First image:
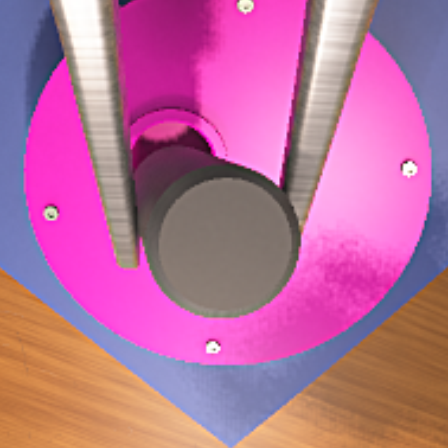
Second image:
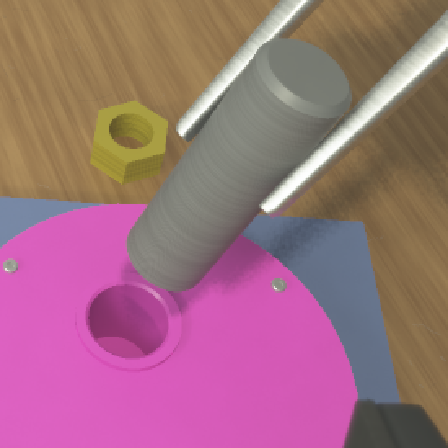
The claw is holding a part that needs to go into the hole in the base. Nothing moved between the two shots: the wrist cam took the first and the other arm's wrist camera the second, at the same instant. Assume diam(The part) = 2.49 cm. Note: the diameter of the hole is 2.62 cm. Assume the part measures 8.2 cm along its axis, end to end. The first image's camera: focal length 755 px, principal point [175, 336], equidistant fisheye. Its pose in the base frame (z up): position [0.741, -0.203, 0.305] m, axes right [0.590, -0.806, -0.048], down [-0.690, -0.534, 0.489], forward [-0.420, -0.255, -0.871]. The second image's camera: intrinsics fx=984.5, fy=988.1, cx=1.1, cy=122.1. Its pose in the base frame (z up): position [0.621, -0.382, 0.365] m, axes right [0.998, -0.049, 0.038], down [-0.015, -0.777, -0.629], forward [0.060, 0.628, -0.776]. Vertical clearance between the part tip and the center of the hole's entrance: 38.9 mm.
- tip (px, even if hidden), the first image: [176, 192]
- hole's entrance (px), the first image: [171, 163]
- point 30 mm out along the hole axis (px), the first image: [165, 193]
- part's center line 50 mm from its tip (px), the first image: [200, 217]
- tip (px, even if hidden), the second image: [163, 257]
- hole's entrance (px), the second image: [128, 318]
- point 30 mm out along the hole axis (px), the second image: [142, 271]
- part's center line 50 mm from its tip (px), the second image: [243, 154]
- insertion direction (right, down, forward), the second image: [-0.04, 0.63, 0.78]
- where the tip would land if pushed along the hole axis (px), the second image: [143, 320]
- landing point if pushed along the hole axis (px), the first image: [182, 153]

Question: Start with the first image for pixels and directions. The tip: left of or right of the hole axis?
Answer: right

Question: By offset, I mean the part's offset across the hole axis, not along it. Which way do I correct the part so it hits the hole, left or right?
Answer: left

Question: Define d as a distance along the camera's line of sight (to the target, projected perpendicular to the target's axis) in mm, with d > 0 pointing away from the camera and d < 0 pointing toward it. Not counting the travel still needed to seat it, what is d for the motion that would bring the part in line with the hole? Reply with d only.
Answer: 4

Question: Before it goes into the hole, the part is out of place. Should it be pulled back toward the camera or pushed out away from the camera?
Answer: Pushed out

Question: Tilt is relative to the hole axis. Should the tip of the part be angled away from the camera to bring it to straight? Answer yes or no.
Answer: no

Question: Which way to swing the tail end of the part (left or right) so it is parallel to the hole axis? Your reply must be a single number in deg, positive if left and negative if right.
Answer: 5.8

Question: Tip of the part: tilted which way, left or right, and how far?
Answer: 5.8° to the left
